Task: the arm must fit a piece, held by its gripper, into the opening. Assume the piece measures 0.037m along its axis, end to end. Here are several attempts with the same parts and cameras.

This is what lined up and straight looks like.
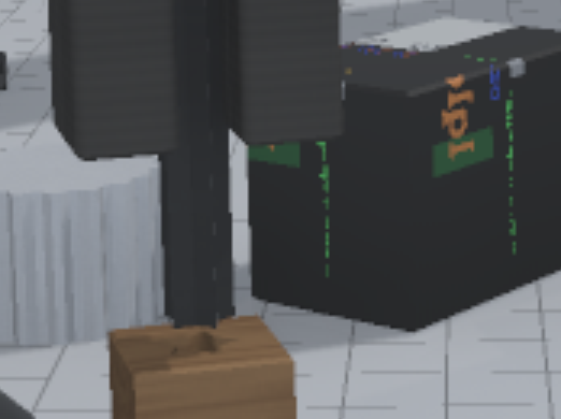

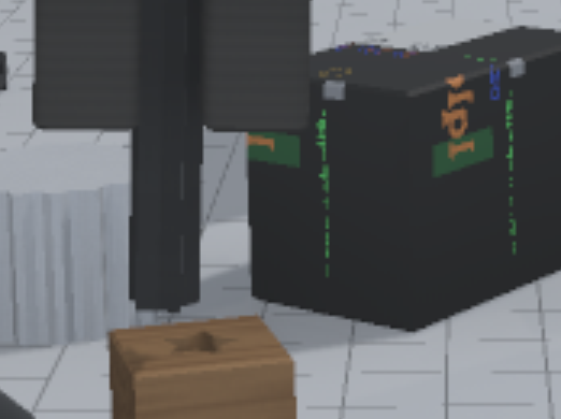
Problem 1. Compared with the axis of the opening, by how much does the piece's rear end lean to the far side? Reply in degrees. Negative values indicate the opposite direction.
+1

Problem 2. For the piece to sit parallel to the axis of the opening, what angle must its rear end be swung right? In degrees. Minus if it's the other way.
-3

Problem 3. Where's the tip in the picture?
(161, 304)

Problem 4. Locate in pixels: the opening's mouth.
(199, 343)
